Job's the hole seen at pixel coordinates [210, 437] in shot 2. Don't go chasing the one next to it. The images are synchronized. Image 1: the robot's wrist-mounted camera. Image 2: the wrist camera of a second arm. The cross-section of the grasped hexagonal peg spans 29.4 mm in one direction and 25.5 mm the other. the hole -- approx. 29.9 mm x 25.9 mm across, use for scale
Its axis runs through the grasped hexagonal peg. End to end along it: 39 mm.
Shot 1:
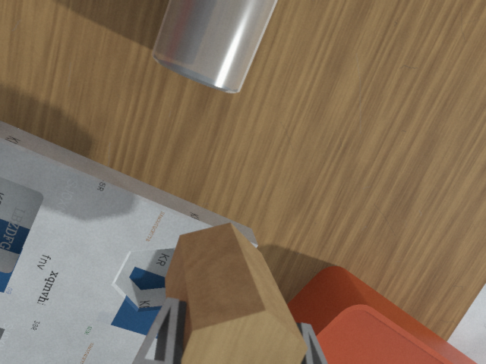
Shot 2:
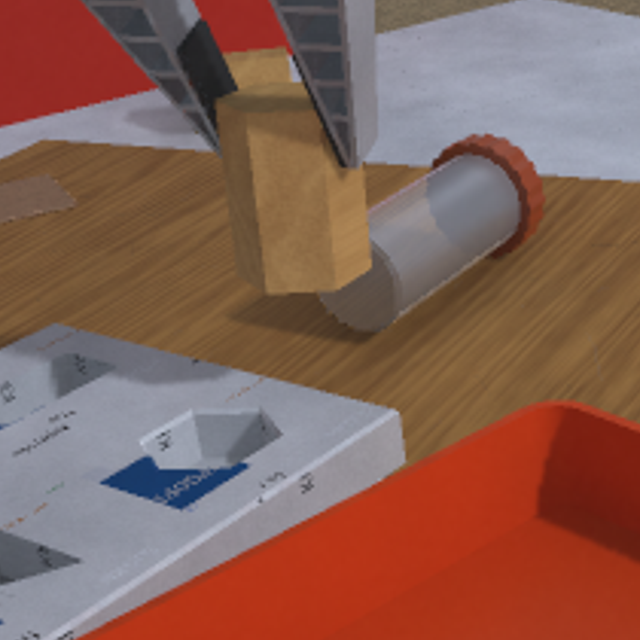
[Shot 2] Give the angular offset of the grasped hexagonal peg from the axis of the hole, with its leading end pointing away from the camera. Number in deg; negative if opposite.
-1
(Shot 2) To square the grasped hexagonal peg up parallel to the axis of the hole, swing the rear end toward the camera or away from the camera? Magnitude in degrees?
1° toward
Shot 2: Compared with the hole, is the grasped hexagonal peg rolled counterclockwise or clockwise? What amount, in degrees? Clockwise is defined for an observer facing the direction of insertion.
9° counterclockwise
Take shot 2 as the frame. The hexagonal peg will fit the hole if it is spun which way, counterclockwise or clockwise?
clockwise
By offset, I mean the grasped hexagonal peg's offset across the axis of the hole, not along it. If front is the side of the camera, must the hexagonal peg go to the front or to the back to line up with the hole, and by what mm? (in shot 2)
To the front, 16.7 mm.
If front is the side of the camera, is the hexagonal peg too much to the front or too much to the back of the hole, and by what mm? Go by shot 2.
Too much to the back, 16.7 mm.
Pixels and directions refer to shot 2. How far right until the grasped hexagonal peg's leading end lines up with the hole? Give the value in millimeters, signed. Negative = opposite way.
-26.3
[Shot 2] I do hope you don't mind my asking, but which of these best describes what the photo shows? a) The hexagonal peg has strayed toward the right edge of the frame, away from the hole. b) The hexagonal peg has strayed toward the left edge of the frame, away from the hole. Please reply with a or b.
a
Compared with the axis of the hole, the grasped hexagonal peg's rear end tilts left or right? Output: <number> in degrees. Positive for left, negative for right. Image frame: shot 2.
-3
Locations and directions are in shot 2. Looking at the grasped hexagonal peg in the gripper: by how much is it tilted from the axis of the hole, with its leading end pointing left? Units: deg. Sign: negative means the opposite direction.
3
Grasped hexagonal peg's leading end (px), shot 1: (213, 265)
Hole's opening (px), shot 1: (155, 280)
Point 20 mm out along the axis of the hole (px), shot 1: (153, 317)
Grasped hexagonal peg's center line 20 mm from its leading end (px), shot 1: (225, 309)
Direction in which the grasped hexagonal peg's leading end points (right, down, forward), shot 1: [-0.19, -0.35, 0.92]
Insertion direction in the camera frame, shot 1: [-0.15, -0.39, 0.91]
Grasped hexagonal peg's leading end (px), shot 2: (304, 272)
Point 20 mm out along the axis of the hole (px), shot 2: (193, 353)
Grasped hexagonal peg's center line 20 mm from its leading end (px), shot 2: (295, 183)
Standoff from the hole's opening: 27.8 mm
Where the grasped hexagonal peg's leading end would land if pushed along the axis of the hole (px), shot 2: (322, 385)
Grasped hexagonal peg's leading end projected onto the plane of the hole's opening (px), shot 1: (206, 220)
